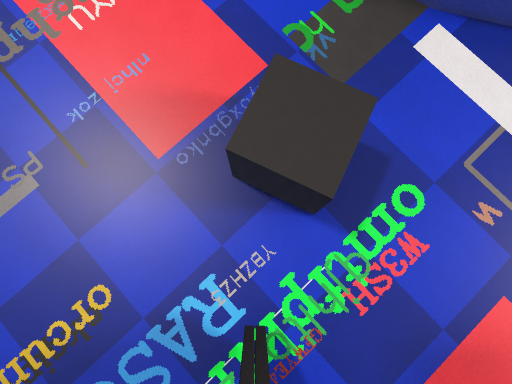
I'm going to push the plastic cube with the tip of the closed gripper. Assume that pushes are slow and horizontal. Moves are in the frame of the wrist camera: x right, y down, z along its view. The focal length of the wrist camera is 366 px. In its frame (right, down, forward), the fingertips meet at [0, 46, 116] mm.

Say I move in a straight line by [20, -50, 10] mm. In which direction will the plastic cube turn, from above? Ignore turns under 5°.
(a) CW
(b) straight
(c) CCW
c

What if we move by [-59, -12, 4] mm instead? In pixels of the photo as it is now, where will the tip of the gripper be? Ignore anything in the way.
[75, 294]
